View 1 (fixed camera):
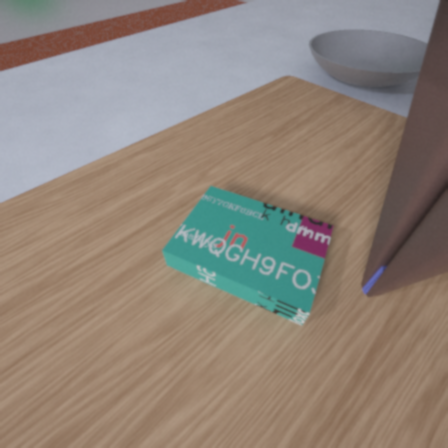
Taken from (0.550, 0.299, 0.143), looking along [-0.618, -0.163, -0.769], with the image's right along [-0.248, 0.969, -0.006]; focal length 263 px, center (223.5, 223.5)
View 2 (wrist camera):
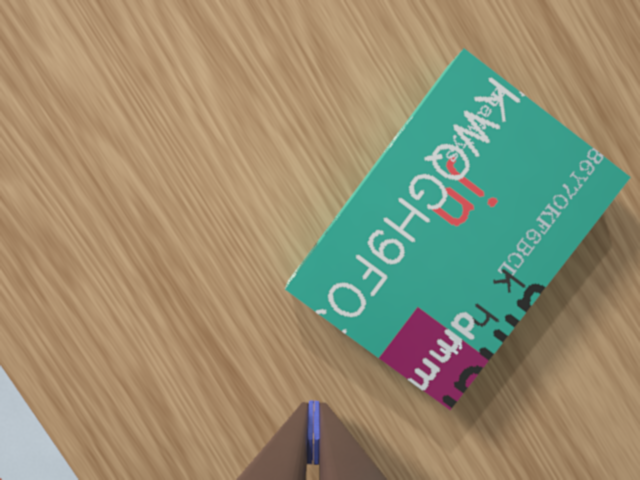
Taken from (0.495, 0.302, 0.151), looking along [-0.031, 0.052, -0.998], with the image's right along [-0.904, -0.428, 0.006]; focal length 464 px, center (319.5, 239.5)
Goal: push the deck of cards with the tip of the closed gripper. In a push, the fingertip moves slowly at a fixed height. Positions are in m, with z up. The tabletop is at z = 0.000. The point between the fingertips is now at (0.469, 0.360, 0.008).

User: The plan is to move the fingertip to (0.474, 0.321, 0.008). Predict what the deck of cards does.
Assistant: It slides, and turns clockwise by about 10° (seen from above).

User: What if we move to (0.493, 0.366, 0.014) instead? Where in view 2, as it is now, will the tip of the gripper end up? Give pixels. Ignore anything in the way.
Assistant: (231, 405)
